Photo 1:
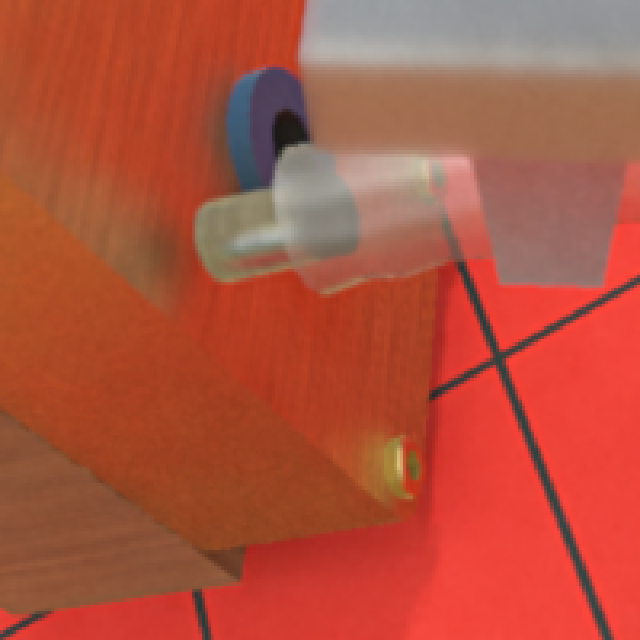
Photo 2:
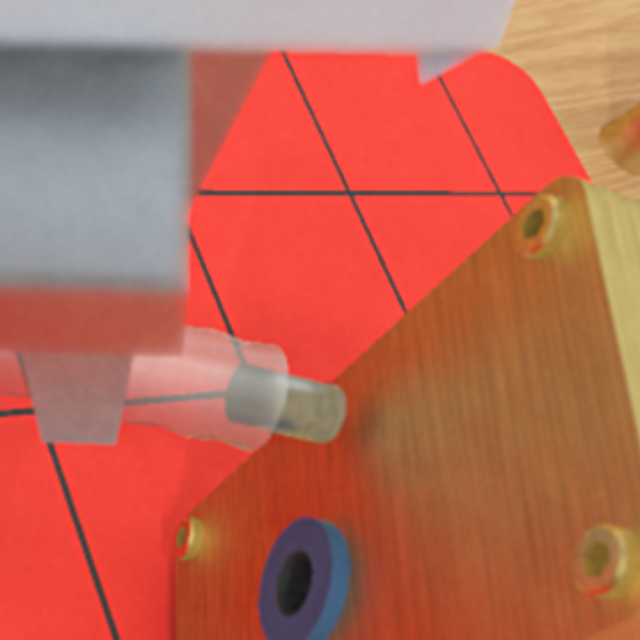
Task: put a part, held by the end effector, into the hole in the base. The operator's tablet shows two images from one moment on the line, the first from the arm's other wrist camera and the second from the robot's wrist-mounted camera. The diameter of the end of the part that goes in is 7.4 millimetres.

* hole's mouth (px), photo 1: (294, 149)
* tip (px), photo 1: (215, 243)
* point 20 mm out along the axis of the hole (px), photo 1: (472, 104)
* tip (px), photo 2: (330, 414)
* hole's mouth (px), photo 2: (293, 583)
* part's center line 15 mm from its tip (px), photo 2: (223, 389)
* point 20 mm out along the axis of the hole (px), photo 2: (150, 548)
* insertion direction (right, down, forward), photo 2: [0.92, 0.23, 0.31]
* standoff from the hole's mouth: 0.5 mm
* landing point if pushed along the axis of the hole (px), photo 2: (333, 415)
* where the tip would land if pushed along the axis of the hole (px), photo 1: (210, 244)
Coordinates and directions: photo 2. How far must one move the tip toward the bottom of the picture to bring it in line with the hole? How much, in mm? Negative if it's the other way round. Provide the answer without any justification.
21.5
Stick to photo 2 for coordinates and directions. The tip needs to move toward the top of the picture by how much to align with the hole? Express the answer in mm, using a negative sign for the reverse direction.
-21.5
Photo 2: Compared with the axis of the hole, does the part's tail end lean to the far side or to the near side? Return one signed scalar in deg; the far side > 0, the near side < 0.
1
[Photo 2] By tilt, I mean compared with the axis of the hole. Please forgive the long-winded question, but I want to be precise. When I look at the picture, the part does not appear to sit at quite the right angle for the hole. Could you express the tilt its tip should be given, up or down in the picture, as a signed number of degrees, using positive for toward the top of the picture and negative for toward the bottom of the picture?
-2°
